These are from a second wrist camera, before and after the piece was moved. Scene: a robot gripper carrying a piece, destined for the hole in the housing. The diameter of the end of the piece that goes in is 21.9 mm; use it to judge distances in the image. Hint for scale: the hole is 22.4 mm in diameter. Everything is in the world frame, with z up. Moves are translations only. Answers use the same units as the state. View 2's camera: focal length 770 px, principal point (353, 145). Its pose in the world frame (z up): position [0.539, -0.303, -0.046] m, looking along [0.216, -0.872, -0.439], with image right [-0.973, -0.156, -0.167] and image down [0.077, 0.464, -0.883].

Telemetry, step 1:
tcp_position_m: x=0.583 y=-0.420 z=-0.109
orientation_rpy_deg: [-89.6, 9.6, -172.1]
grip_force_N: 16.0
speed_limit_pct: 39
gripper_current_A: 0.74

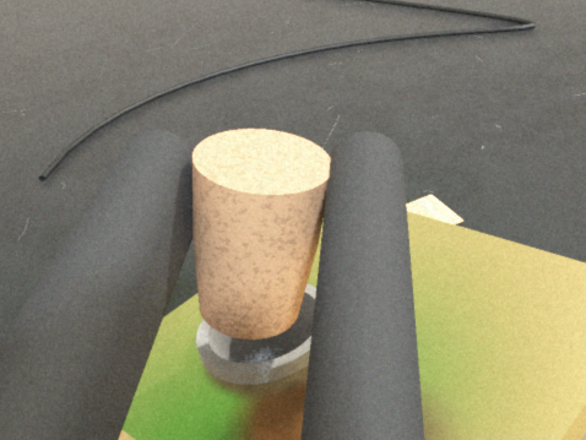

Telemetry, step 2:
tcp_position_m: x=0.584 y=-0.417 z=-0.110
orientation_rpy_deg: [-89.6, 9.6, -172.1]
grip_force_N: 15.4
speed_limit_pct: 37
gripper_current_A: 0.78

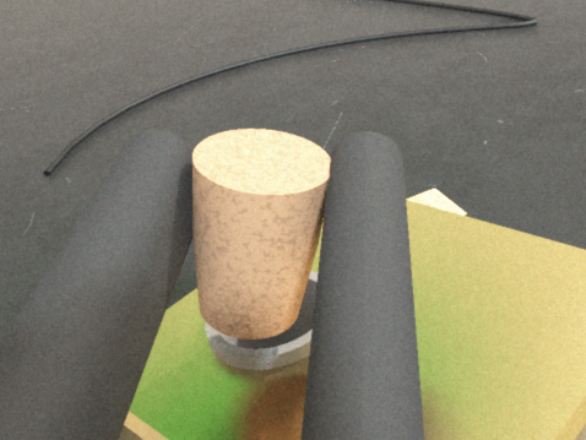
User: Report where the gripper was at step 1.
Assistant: x=0.583 y=-0.420 z=-0.109
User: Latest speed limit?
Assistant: 37%
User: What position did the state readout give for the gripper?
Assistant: x=0.584 y=-0.417 z=-0.110
